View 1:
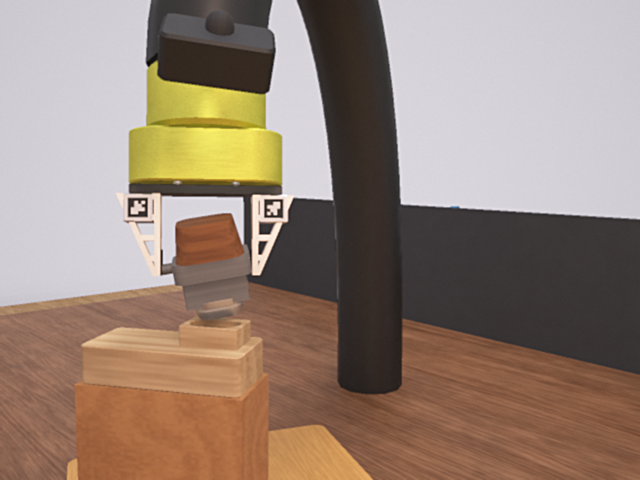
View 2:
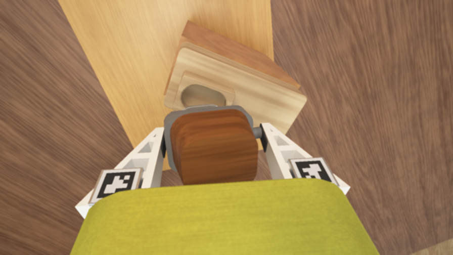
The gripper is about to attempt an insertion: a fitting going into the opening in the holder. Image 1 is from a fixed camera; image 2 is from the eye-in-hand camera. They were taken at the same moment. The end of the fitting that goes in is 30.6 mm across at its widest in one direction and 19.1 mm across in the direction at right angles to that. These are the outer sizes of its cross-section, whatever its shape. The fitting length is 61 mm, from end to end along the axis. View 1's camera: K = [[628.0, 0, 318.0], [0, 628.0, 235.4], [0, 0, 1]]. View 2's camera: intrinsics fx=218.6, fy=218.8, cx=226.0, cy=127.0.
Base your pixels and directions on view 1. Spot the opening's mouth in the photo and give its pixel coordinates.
(215, 322)
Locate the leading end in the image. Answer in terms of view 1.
(220, 313)
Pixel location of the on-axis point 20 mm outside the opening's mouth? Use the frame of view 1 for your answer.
(215, 291)
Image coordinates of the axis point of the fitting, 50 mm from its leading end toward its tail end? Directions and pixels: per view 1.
(207, 237)
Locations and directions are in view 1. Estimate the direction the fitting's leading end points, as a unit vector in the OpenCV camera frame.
[0.13, 0.96, 0.23]
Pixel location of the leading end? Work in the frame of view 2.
(200, 116)
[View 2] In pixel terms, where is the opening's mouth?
(204, 102)
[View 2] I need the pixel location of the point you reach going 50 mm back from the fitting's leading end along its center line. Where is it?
(216, 153)
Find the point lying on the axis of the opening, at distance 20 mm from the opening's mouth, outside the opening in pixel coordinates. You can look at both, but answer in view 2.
(204, 115)
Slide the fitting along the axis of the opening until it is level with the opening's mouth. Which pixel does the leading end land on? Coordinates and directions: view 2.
(200, 113)
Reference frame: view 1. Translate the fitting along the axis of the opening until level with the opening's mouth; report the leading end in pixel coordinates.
(220, 319)
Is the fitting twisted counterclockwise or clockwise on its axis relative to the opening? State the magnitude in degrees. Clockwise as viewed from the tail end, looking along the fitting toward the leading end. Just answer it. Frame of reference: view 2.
counterclockwise, 22.6°
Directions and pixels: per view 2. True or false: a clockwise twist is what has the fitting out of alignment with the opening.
False
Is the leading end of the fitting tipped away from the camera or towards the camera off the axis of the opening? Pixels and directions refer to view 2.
away
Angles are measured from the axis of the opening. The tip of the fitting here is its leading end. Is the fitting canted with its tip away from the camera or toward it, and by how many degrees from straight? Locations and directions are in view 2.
Tip away from the camera, 6.1°
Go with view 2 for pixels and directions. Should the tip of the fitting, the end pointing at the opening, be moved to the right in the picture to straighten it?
Yes
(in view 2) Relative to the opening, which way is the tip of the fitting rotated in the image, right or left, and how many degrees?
Left, 8.8 degrees
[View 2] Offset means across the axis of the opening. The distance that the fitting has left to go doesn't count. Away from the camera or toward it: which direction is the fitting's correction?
Toward the camera.
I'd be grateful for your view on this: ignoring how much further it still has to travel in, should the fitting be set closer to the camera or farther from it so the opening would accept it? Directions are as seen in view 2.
closer
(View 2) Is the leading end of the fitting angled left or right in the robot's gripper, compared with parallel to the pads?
left
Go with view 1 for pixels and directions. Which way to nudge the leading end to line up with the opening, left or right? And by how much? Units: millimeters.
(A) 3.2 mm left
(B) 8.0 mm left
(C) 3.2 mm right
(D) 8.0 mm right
A
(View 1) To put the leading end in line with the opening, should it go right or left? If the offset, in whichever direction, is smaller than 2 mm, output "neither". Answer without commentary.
left
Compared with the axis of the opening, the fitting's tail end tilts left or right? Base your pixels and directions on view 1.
left
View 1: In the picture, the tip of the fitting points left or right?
right
